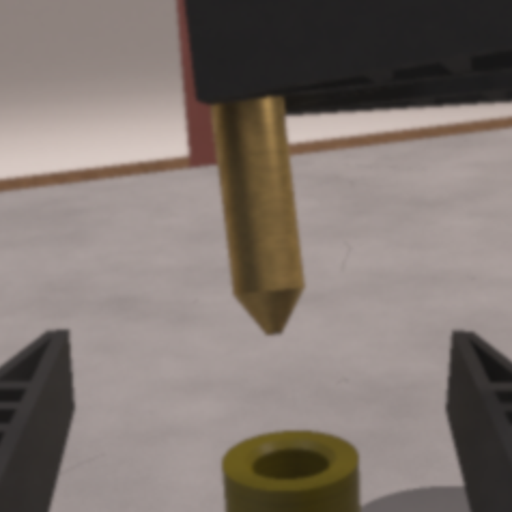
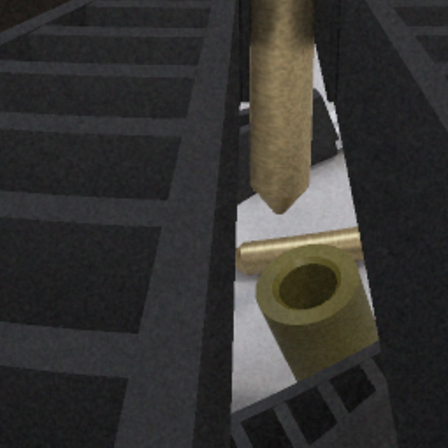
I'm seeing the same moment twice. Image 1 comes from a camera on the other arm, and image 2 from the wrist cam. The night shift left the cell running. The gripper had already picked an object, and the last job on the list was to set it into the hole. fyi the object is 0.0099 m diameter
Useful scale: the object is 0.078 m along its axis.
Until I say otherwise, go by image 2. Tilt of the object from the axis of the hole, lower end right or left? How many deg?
18.3 degrees left

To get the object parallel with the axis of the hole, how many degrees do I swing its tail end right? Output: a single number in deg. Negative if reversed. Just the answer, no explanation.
-18.3

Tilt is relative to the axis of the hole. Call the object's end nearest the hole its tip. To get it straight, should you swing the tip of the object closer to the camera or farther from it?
farther

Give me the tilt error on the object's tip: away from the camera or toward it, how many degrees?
Toward the camera, 6.5°

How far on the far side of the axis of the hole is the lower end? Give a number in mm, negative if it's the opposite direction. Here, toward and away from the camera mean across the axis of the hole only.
1
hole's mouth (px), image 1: (290, 458)
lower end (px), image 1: (274, 334)
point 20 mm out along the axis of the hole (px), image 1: (282, 325)
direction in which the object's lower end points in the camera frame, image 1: [0.12, 0.99, 0.03]
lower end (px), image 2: (279, 211)
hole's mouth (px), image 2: (306, 282)
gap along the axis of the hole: 19 mm
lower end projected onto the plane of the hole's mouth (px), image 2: (306, 277)
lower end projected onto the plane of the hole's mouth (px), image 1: (281, 457)

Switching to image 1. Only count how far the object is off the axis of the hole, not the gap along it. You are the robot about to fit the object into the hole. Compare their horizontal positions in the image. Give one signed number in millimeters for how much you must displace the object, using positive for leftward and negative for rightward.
-1 mm

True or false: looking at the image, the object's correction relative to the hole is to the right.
True
